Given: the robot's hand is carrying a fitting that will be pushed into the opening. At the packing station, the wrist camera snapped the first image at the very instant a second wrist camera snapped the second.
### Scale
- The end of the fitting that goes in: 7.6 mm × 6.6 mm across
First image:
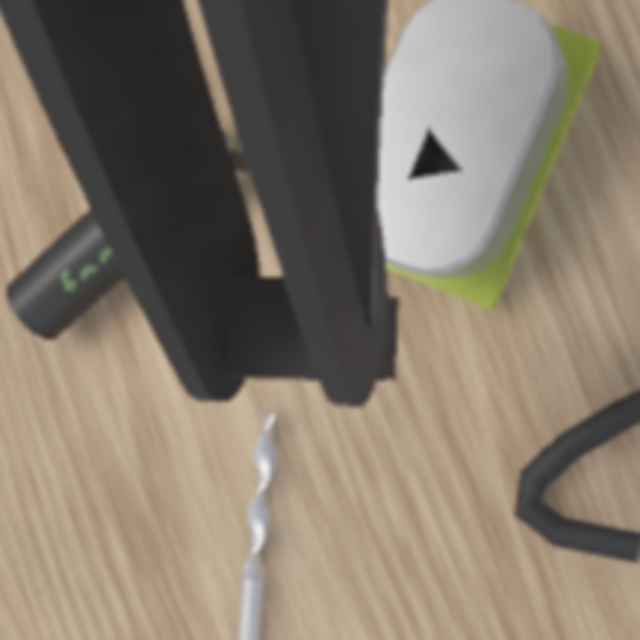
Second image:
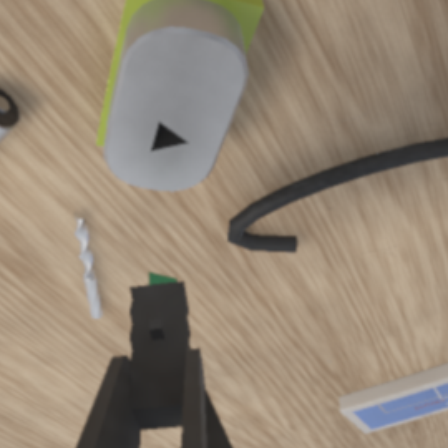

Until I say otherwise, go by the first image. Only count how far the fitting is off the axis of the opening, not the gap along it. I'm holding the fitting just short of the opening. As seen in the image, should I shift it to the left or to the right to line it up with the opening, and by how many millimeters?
To the right, 5.9 mm
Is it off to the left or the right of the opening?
left
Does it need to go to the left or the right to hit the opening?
right
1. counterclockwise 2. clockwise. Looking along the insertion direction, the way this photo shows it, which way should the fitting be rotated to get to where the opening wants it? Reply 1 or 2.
2
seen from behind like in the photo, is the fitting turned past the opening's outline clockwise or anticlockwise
anticlockwise
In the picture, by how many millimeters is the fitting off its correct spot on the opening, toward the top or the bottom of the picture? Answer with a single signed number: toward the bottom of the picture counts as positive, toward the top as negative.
+27.9 mm
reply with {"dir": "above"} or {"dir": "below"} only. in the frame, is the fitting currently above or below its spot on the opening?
{"dir": "below"}
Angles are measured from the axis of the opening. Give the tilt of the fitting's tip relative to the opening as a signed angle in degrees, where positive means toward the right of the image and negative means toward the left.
-3°
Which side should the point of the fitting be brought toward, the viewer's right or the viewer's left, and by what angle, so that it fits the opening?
The viewer's right, 3°
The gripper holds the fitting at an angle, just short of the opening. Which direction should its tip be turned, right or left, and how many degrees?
Right, 3 degrees
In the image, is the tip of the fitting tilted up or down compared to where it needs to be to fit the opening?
down
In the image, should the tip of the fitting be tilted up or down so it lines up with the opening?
up
